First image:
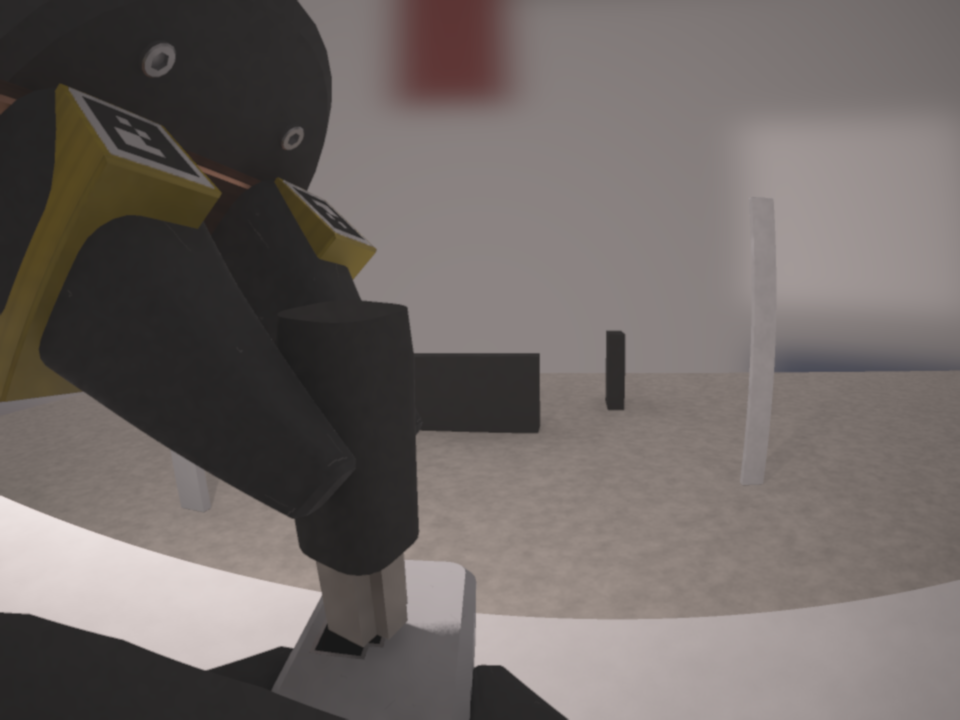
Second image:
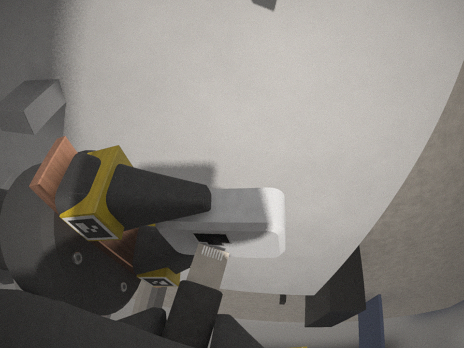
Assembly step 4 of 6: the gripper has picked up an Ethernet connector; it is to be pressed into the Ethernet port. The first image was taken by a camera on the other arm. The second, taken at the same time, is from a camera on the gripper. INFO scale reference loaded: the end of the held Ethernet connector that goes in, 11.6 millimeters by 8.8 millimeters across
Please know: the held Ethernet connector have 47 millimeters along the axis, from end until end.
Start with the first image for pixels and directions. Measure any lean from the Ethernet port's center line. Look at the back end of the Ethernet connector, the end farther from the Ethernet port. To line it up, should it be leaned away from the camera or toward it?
Away
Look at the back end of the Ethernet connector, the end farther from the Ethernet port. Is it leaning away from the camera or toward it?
Toward it
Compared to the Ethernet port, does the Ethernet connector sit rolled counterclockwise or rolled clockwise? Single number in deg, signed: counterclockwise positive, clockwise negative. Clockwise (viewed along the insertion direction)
-26
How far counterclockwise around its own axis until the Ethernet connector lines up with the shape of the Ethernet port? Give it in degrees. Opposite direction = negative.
26
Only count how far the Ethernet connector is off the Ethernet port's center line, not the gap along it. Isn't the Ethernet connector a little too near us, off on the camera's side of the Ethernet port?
Yes
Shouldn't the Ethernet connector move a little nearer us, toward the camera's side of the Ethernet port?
No
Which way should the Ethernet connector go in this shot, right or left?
It should go left.
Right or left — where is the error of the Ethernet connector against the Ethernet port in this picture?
Right
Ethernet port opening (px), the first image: (347,630)
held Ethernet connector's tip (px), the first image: (369,617)
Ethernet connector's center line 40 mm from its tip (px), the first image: (345,367)
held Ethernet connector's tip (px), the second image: (212,250)
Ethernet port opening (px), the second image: (211,238)
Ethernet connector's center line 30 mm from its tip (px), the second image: (188,327)
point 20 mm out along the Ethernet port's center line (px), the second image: (202,291)
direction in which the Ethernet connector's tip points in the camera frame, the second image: [0.24, -0.76, 0.60]
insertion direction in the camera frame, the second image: [0.12, -0.76, 0.64]
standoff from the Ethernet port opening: 3.1 mm
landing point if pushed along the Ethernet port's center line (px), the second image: (214,242)
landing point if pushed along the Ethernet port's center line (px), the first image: (370,632)
